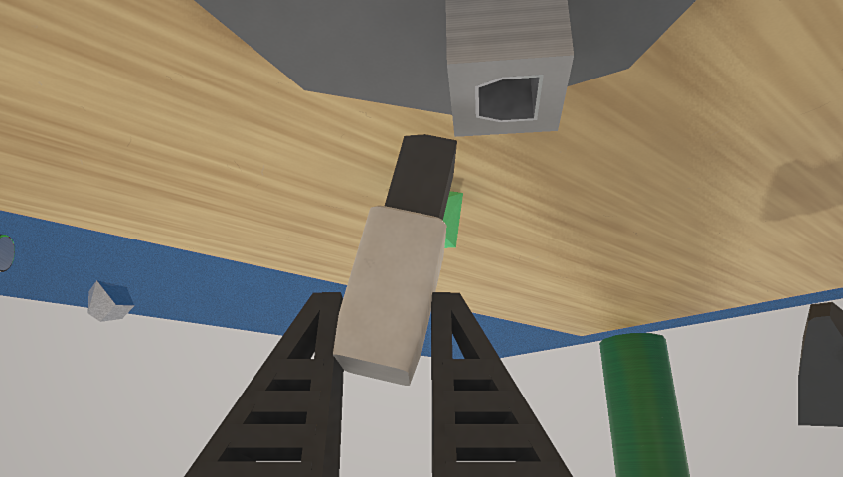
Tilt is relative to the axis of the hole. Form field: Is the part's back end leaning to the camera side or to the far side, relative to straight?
The back end leans 2.7° to the camera side.
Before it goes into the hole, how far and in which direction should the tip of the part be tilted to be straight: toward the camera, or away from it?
2.7° toward the camera
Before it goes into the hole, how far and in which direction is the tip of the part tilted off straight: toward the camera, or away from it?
2.7° away from the camera
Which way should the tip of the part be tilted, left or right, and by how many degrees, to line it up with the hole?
Left, 12.8 degrees
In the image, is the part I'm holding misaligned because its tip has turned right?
Yes
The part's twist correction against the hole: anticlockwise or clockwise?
The twist correction is anticlockwise.
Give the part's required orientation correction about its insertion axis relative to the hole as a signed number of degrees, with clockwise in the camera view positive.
-6.0°
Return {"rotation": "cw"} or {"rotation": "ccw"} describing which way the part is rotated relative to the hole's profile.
{"rotation": "cw"}
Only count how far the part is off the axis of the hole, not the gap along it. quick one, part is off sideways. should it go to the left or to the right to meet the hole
to the right
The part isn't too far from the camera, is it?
Yes, it is.
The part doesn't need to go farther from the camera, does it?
No, it doesn't.
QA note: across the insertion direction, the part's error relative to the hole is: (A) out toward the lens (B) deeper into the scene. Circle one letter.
B
